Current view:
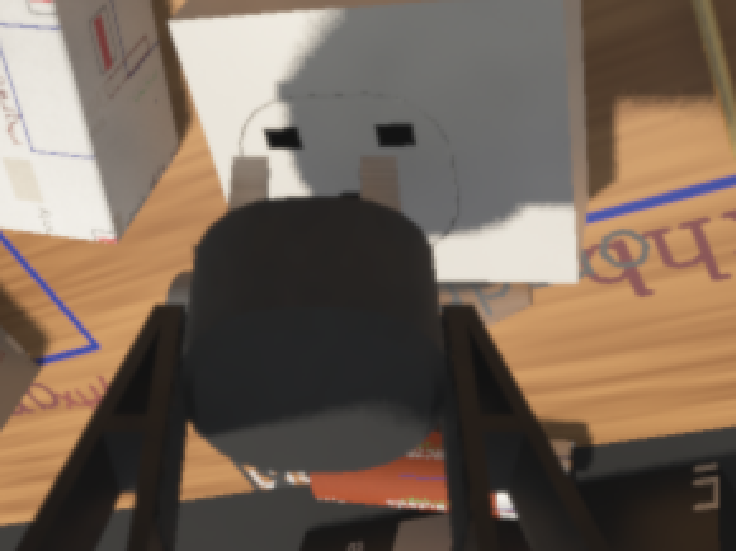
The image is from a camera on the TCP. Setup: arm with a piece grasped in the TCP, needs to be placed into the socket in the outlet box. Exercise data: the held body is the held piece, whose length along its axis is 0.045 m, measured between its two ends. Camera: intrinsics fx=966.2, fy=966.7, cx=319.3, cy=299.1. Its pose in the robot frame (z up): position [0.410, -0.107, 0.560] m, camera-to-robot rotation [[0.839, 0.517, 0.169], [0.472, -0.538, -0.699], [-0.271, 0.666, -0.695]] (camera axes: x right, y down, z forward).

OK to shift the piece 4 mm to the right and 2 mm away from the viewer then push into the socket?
Not yet. Swing the piece's back end 16 degrees to the left, pivoting on its tip. Turn it 13 degrees anticlockwise, as seen from its back end. Then make that move, and slide it straight in.
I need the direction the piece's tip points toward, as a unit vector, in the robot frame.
[-0.28, -0.06, -0.96]
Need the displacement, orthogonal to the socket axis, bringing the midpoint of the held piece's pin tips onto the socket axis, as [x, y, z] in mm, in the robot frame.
[4.0, -1.1, 0.0]
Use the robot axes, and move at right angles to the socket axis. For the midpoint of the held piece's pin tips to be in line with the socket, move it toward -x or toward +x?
+x
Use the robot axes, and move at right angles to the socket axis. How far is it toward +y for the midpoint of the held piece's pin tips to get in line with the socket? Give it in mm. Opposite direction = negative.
-1
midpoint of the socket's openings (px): (347, 179)
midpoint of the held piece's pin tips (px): (314, 203)
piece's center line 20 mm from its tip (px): (314, 284)
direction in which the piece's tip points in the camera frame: [0.00, -0.75, 0.66]
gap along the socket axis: 12 mm
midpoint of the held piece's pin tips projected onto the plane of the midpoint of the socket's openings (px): (332, 164)
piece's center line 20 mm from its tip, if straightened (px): (282, 274)
